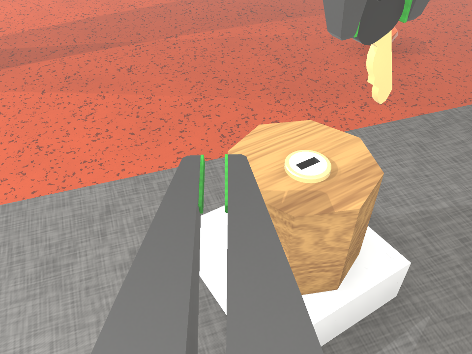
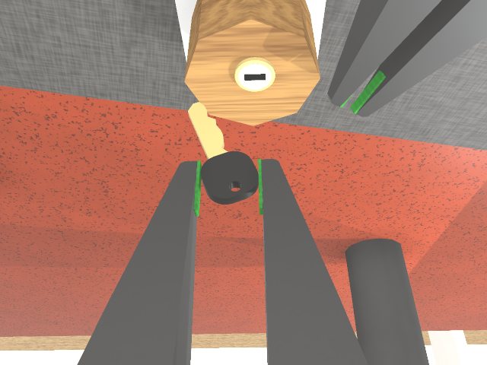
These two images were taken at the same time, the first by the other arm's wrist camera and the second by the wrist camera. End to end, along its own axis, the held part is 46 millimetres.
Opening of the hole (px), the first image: [308, 163]
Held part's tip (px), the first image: [380, 100]
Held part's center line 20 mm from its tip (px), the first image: [378, 55]
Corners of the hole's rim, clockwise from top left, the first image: [295, 164], [314, 156], [320, 161], [301, 169]
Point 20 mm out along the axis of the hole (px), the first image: [314, 118]
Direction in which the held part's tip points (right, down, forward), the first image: [0.29, 0.57, 0.77]
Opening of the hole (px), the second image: [254, 77]
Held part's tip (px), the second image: [196, 105]
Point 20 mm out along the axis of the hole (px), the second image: [255, 110]
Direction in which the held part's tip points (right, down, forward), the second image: [-0.37, -0.75, 0.54]
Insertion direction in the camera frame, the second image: [-0.01, -0.83, 0.56]
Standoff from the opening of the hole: 23.8 mm
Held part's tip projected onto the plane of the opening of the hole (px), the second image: [200, 64]
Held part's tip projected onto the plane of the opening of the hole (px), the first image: [366, 154]
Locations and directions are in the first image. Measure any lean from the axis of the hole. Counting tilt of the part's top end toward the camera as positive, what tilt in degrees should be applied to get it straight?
-17.2°
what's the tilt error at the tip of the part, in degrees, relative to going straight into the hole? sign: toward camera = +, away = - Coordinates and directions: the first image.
-17.2°
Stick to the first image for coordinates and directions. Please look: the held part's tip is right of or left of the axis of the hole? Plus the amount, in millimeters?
Right, 20.6 mm
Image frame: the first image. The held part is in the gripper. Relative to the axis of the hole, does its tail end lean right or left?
Left
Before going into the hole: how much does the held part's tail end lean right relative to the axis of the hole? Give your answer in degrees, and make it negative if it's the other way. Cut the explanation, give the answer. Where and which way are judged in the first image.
-12.8
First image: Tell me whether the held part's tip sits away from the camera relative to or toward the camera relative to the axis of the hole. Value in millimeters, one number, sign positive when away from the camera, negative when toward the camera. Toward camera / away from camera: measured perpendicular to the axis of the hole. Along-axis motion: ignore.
12.3
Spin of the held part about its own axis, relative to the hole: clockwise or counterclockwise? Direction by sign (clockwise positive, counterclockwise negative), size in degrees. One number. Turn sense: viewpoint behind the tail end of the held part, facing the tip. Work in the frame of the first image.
-0.4
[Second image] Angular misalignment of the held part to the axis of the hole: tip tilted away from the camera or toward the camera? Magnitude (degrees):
Away, 3.2°
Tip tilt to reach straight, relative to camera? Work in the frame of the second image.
3.2° toward the camera.
